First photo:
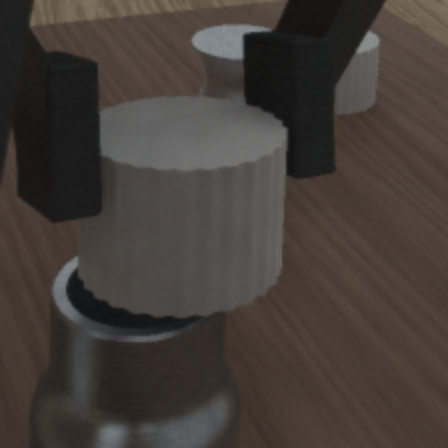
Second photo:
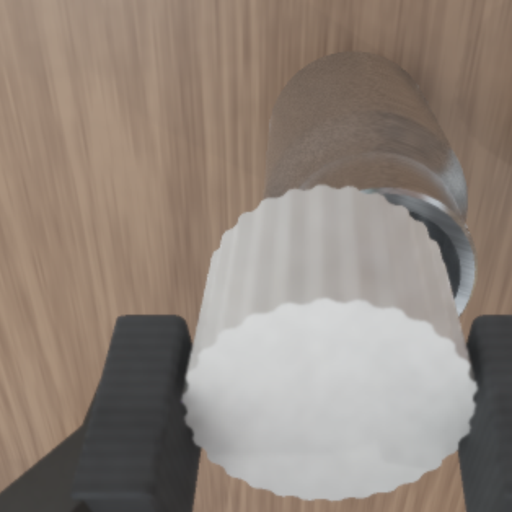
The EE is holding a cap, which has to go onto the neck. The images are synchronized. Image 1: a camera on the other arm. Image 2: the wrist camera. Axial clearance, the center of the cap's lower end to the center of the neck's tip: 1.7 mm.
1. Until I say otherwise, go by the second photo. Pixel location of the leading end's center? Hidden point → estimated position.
[327, 293]

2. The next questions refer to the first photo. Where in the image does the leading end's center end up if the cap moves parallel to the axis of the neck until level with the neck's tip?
[180, 271]

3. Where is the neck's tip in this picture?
[139, 283]

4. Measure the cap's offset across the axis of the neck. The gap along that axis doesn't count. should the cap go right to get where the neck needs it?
no

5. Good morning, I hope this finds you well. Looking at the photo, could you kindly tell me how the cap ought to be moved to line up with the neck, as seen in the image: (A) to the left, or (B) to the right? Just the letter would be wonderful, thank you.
A

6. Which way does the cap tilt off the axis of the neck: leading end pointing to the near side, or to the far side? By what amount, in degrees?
4.4° to the near side

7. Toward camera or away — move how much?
4 mm toward the camera.

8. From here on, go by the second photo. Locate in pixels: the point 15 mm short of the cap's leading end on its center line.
[328, 351]

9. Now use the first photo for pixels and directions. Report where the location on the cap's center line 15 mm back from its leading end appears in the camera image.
[182, 192]

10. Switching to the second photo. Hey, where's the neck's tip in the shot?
[379, 283]

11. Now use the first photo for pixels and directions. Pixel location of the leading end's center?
[180, 263]

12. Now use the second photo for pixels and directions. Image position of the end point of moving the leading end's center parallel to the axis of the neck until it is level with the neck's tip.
[327, 288]

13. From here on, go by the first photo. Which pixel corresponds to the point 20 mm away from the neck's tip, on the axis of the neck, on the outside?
[141, 191]

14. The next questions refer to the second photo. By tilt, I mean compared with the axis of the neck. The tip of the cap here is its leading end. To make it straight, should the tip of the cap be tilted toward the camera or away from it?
The tip should be tilted 3.8° away from the camera.

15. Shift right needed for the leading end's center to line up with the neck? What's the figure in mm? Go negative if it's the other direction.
9

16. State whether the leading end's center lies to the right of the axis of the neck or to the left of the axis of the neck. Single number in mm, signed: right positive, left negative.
-9
